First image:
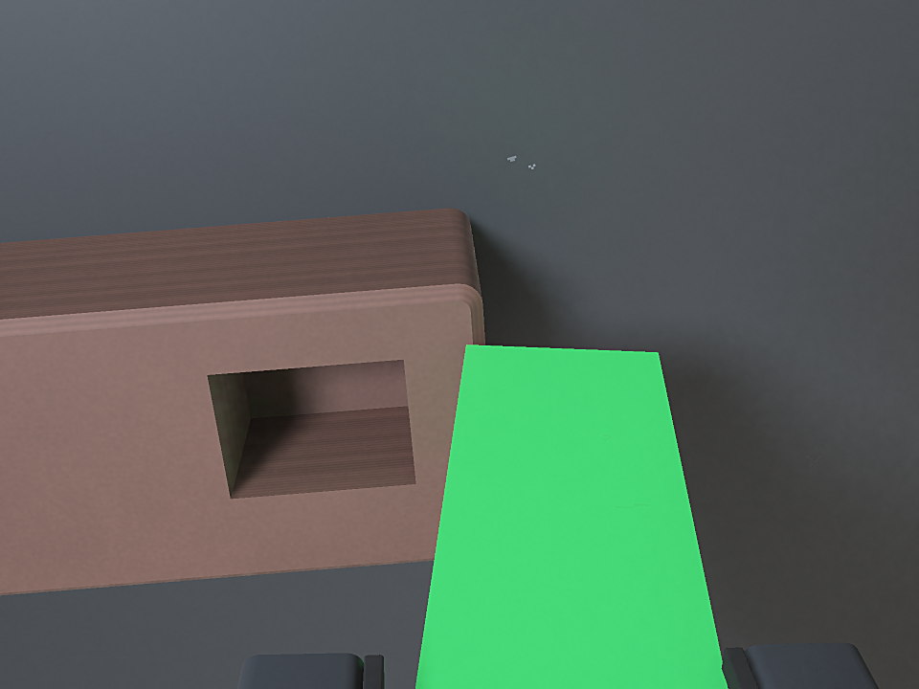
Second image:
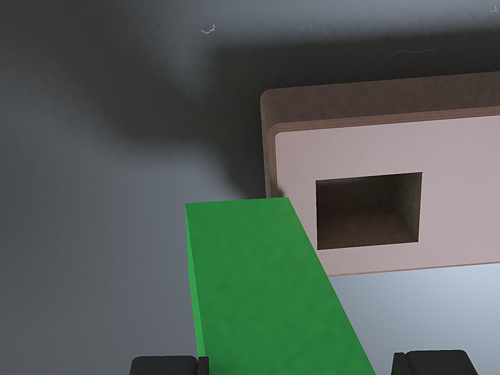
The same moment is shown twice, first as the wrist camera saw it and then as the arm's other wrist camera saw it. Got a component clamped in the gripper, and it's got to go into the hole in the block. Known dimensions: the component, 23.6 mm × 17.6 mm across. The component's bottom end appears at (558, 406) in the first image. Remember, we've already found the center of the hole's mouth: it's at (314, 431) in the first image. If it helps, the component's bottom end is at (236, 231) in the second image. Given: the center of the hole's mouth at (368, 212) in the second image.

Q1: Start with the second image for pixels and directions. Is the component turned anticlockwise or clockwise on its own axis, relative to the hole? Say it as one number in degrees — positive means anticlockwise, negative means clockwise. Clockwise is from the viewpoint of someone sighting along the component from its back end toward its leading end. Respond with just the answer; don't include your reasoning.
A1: -4
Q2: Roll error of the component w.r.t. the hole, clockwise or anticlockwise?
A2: Clockwise
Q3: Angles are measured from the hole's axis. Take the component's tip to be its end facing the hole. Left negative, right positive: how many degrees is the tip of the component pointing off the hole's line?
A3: -6°
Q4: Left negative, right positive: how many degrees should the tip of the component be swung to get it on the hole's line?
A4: 6°
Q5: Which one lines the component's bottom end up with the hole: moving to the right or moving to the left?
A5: Right
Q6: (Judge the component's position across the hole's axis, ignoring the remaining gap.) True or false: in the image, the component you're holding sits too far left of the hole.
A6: True
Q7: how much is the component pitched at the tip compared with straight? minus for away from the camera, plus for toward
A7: +2°
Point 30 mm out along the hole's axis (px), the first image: (293, 576)
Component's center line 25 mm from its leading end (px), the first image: (560, 518)
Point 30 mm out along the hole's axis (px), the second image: (402, 282)
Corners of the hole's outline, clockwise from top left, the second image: (315, 180), (422, 171), (418, 242), (317, 250)
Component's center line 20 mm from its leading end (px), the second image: (249, 277)
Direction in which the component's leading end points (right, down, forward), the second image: [-0.15, -0.41, 0.90]
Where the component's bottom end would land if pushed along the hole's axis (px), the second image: (236, 228)
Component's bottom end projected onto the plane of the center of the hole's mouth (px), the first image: (556, 400)
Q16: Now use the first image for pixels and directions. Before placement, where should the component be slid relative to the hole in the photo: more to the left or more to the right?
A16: It should be slid more to the left.
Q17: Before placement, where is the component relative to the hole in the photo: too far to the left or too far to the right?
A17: It's too far to the right.
